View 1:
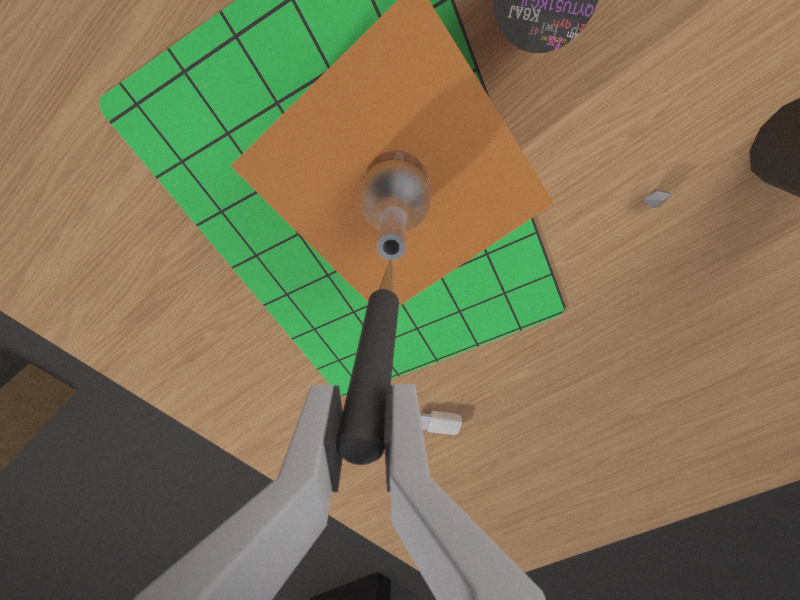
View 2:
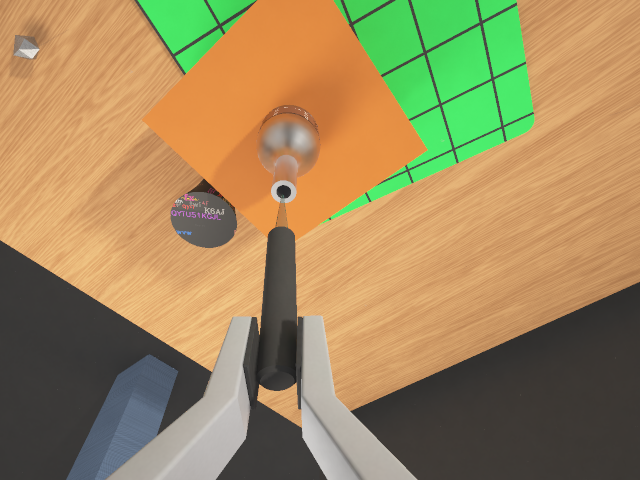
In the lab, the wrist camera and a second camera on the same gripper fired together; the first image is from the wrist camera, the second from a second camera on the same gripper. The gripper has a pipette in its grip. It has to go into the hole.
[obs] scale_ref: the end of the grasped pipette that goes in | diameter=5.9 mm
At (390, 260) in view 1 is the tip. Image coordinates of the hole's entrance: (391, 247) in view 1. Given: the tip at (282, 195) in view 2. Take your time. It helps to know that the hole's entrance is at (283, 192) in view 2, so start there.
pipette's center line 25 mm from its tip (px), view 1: (385, 291)
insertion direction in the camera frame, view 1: [0.00, -0.54, 0.84]
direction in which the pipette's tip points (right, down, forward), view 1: [0.04, -0.51, 0.86]
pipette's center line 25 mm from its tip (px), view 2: (281, 227)
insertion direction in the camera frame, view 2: [-0.03, -0.57, 0.82]
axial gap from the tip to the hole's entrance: 8 mm
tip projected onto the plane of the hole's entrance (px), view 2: (283, 187)
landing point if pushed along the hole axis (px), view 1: (391, 251)
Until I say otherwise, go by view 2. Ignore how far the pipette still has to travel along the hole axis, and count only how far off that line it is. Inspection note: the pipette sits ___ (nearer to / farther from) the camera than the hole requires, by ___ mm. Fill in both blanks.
Nearer to, 2 mm
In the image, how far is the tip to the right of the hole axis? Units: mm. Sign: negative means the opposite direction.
0
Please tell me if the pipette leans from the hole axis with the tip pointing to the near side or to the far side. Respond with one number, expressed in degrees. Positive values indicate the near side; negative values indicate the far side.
+2
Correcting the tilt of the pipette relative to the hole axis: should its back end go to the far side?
no
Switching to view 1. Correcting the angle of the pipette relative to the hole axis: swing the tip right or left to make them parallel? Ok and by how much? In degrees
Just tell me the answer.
2° left
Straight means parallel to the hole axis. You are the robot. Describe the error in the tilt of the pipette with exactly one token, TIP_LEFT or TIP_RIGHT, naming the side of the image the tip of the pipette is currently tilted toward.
TIP_RIGHT
